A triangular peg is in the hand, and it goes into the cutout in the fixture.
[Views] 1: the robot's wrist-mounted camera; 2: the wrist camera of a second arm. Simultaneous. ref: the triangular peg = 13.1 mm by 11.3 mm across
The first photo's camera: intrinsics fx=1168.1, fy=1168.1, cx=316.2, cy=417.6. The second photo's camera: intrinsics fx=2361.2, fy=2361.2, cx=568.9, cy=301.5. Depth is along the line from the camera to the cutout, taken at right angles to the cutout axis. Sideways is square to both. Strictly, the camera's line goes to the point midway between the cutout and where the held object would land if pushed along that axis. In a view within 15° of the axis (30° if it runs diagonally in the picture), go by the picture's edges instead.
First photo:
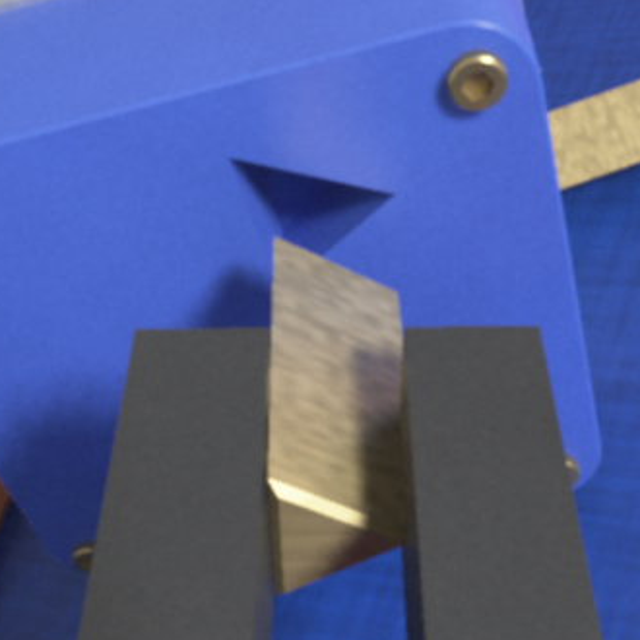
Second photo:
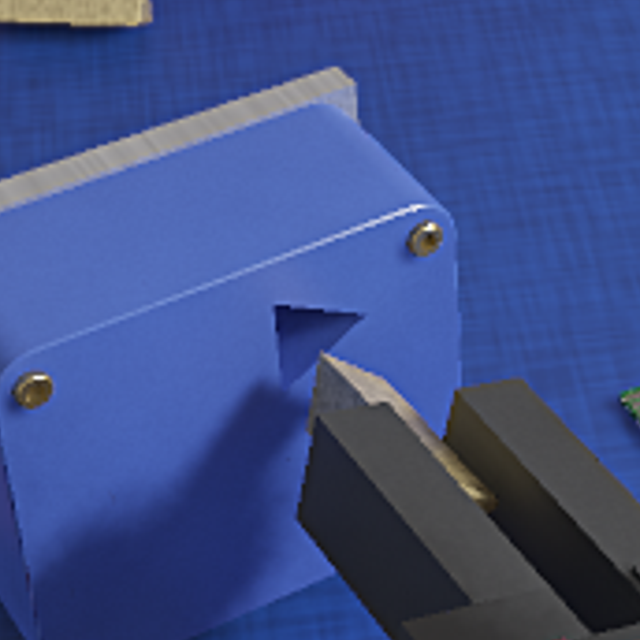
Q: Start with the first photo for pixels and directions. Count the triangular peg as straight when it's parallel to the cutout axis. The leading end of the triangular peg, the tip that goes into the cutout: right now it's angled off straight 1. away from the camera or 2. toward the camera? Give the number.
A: 1

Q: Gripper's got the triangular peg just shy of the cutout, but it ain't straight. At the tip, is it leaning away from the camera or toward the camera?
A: Away

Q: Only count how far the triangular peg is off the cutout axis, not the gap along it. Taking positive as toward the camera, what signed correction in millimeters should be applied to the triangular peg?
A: +4.0 mm

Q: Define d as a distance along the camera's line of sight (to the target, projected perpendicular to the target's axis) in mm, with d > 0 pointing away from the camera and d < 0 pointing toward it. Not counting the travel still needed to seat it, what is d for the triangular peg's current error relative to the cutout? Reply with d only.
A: 4.0

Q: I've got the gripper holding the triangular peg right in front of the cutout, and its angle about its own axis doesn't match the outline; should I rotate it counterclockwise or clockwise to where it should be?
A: Rotate it 14.7° counterclockwise.

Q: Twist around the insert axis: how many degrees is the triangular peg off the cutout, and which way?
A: 14.7°, clockwise

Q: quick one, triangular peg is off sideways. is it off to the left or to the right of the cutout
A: to the right

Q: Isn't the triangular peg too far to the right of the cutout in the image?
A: Yes

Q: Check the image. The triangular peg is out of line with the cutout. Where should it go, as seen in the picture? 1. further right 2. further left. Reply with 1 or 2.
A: 2
